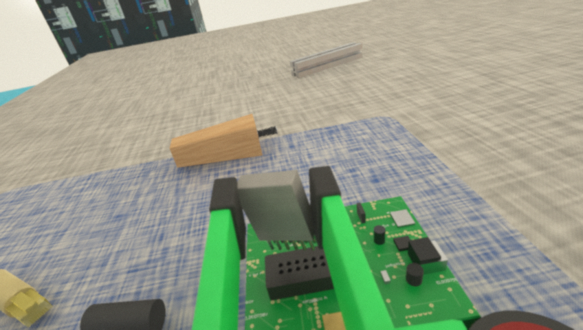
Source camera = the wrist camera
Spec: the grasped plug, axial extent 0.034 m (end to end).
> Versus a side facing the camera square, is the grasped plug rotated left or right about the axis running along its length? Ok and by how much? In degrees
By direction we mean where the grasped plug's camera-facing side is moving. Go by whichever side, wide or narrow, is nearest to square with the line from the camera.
left, 32.8°
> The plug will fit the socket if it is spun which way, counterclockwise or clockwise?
counterclockwise
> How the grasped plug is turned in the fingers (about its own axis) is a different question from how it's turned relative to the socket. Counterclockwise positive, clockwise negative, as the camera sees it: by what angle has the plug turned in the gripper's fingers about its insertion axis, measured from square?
-22.0°
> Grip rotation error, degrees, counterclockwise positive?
-22.0°
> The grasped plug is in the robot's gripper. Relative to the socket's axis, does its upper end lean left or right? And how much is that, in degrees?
left, 8.9°
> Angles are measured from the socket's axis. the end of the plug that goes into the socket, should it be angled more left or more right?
left
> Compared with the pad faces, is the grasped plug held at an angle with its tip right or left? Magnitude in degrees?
right, 13.5°
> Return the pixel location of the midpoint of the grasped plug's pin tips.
(293, 245)
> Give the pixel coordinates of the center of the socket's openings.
(301, 264)
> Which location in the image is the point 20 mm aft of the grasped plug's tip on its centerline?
(277, 209)
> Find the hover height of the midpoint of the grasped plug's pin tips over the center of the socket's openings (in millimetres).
10.3 mm
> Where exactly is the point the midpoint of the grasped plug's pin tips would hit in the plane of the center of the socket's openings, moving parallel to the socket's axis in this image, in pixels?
(297, 262)
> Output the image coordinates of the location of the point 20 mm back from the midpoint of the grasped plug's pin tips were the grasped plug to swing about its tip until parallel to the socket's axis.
(285, 207)
